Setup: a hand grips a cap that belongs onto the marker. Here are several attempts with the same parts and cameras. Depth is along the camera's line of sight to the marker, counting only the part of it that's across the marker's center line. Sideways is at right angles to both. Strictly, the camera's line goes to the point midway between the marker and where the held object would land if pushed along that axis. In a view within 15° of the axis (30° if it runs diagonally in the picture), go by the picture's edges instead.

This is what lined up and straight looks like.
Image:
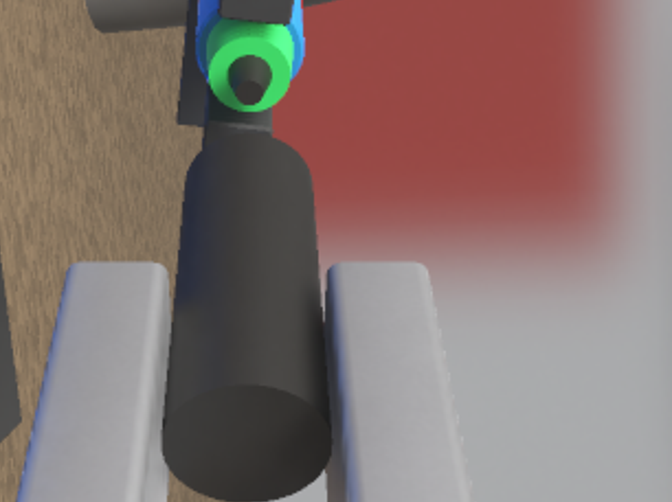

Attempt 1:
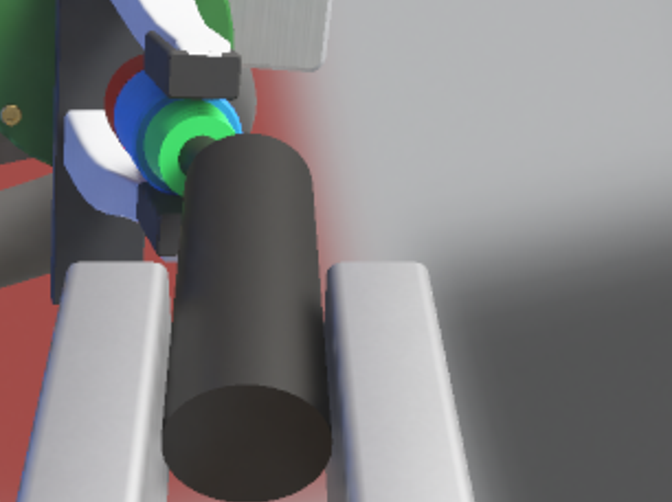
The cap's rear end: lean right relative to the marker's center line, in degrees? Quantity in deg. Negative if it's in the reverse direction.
-15
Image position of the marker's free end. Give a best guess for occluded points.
(210, 169)
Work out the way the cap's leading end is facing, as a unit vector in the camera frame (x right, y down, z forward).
[0.00, -0.63, 0.77]
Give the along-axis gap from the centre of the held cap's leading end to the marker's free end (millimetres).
15 mm

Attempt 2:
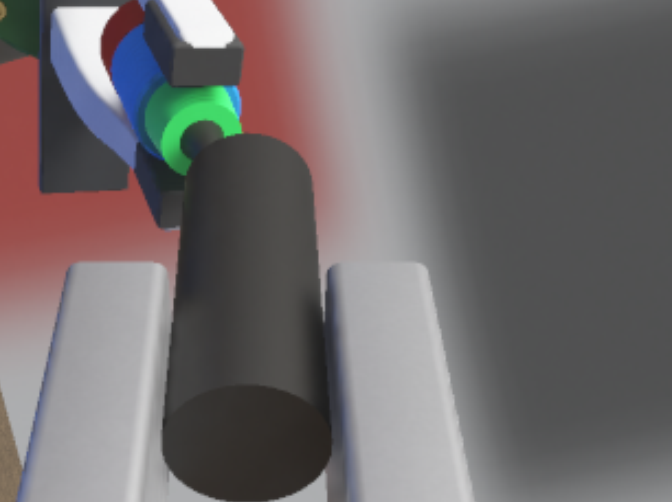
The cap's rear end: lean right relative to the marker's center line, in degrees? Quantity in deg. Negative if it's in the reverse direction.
-16
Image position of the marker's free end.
(212, 158)
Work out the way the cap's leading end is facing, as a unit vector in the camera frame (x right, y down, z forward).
[0.00, -0.63, 0.77]
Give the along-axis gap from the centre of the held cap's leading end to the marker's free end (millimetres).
19 mm

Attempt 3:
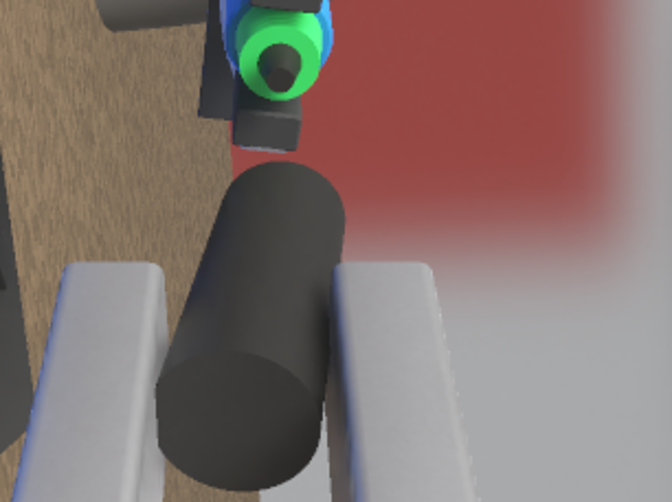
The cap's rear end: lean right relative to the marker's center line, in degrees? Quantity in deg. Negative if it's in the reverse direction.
-7
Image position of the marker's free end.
(280, 80)
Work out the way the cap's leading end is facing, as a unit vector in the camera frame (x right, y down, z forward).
[0.12, -0.50, 0.86]
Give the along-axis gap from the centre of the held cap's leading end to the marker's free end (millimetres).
31 mm

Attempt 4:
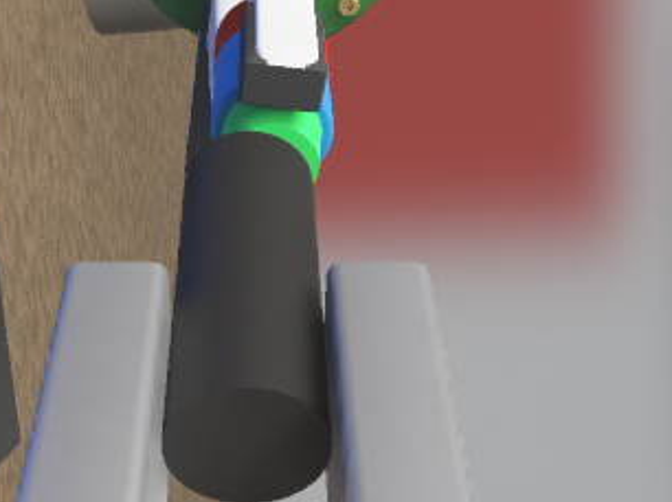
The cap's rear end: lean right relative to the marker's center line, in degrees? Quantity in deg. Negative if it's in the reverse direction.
0
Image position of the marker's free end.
(273, 188)
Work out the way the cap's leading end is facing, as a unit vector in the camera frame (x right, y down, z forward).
[0.00, -0.64, 0.76]
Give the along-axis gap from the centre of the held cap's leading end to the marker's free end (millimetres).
1 mm
